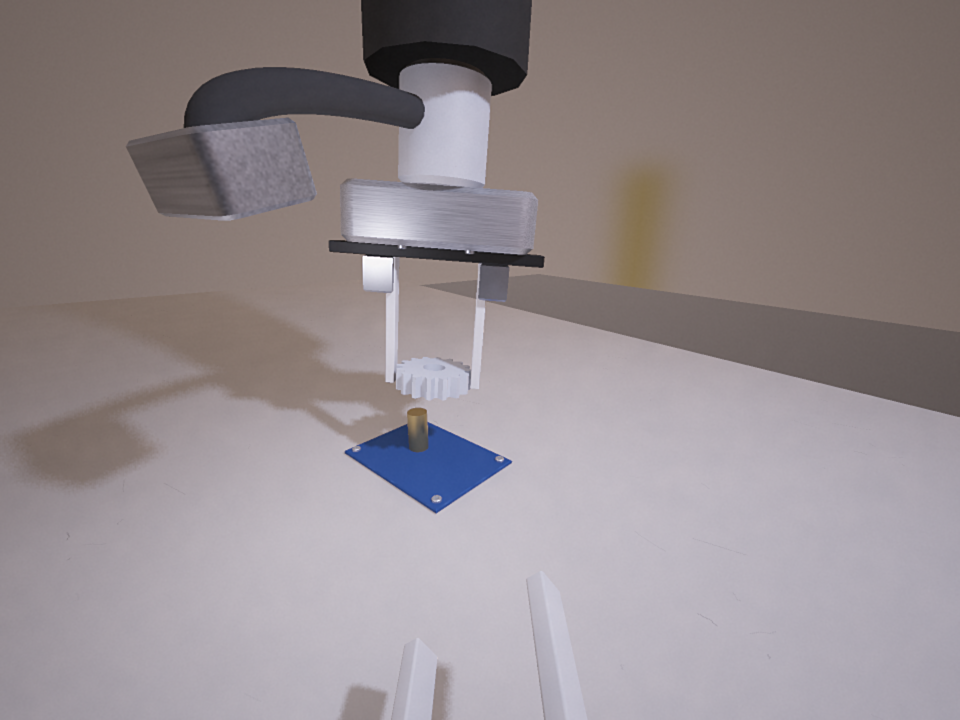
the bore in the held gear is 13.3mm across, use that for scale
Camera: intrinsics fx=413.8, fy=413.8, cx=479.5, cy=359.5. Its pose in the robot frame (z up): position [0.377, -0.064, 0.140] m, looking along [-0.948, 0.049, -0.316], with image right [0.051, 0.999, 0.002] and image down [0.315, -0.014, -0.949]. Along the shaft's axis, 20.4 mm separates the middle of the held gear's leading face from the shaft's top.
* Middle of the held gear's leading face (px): [433, 386]
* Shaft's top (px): [417, 411]
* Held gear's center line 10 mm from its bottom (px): [434, 370]
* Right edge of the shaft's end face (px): [427, 411]
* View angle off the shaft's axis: 65 degrees
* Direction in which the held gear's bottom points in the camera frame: [-0.07, 0.96, 0.28]
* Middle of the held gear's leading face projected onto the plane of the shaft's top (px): [434, 417]
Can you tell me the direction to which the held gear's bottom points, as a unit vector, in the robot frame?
[0.04, -0.07, -1.00]
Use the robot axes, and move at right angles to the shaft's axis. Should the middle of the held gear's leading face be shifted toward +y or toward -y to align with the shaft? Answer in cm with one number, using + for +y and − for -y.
-1.13
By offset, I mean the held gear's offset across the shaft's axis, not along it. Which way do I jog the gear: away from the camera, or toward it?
away
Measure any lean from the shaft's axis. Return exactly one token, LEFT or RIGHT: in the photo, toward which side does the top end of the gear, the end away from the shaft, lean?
RIGHT
